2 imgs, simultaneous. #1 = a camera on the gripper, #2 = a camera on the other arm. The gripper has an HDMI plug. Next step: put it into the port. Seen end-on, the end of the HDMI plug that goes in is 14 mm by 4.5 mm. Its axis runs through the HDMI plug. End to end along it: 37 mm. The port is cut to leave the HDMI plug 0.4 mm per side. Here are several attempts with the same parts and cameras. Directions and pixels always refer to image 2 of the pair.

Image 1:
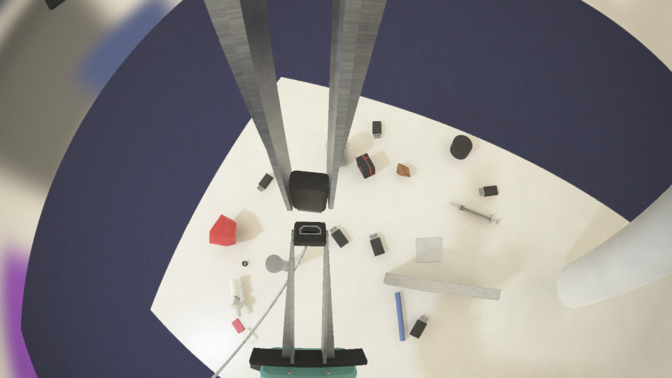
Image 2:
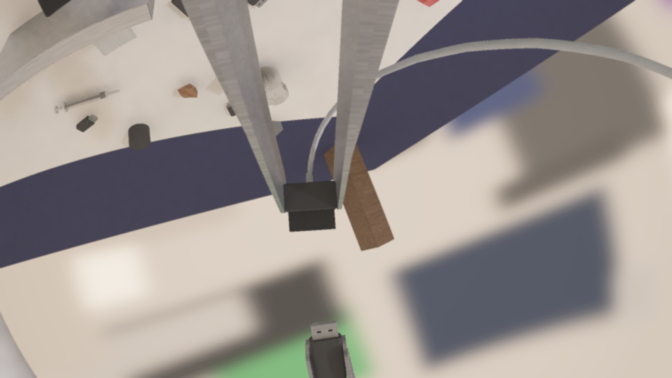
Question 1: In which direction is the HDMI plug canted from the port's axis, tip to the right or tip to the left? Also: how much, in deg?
2° left
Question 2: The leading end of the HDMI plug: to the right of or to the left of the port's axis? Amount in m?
0.0016 m right
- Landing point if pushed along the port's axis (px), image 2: (316, 230)

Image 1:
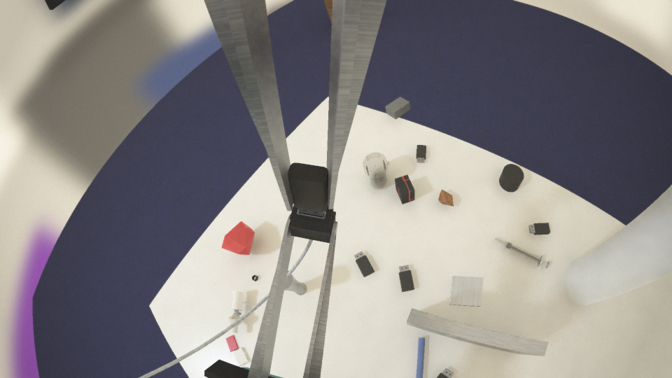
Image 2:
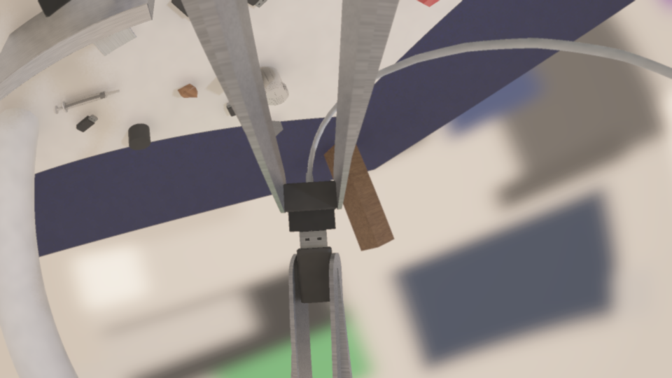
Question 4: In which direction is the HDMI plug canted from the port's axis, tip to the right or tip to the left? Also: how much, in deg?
0°
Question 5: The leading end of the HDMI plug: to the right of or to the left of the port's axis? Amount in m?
0.0000 m
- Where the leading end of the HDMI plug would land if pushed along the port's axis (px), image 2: (312, 230)

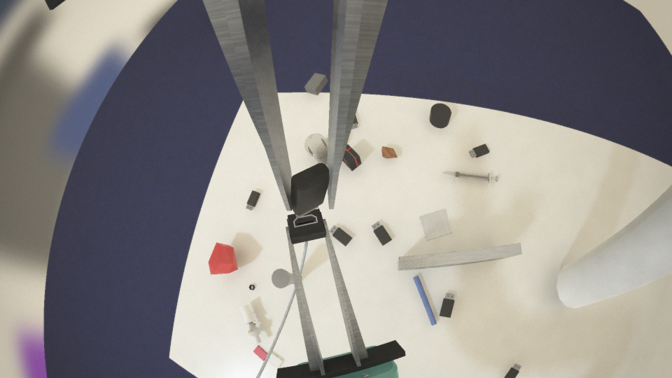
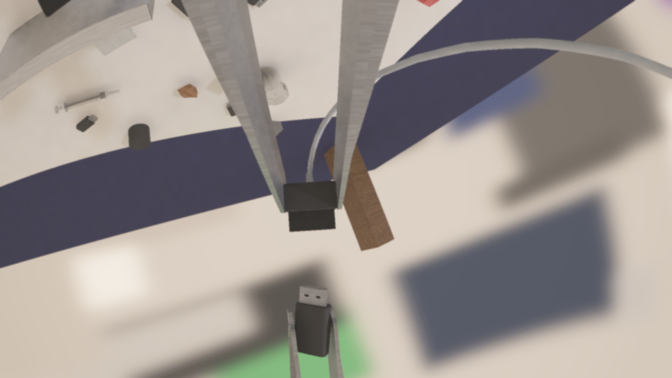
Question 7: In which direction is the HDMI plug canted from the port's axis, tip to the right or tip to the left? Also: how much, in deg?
7° right
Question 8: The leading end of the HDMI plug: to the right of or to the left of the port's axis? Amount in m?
0.0014 m left
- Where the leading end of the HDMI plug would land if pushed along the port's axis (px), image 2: (310, 230)

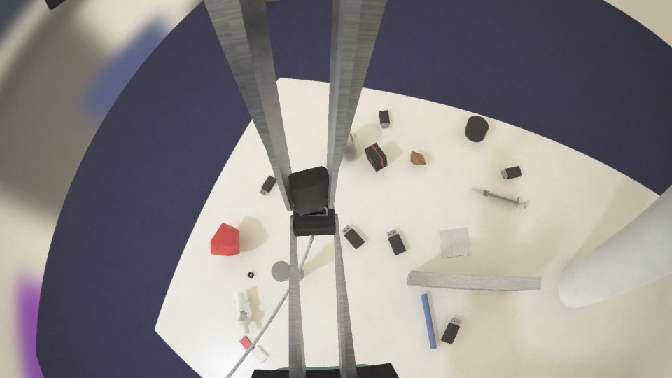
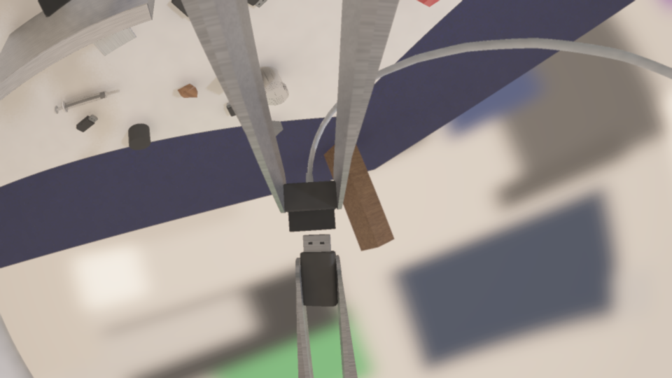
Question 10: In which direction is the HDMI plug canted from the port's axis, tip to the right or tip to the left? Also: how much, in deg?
1° right
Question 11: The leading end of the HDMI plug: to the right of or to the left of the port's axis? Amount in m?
0.0019 m right
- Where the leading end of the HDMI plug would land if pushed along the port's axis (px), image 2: (316, 230)
